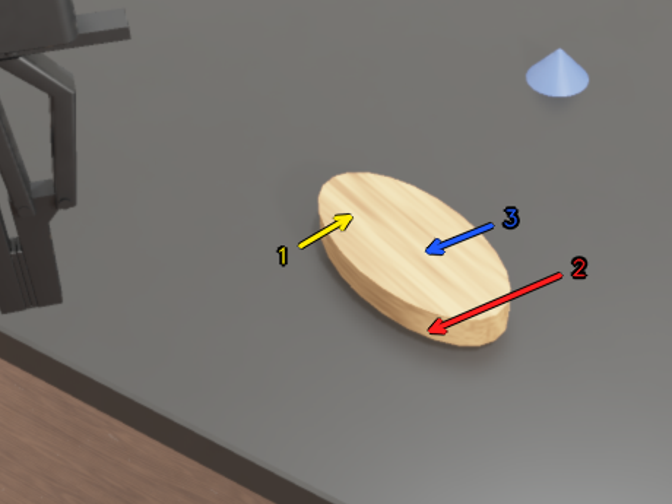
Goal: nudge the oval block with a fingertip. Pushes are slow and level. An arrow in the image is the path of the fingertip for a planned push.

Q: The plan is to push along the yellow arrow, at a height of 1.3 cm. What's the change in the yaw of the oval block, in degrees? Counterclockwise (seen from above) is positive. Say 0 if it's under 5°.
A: -22
